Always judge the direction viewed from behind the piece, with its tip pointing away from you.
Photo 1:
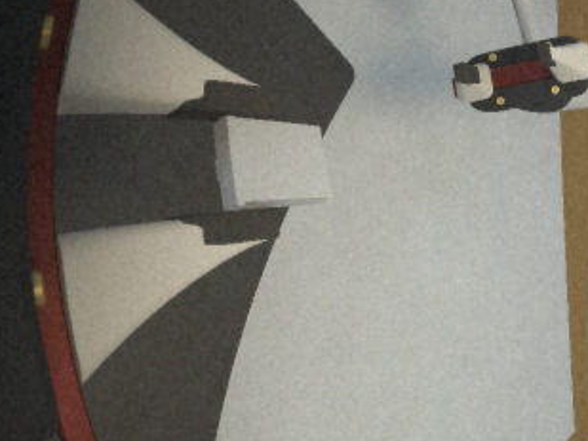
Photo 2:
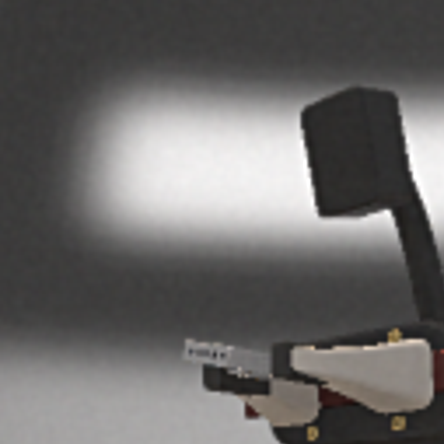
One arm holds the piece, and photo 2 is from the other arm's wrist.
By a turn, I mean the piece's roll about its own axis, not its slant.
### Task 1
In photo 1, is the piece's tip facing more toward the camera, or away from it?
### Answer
Away
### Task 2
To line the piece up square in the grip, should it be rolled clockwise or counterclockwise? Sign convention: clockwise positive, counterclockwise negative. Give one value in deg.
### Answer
+14
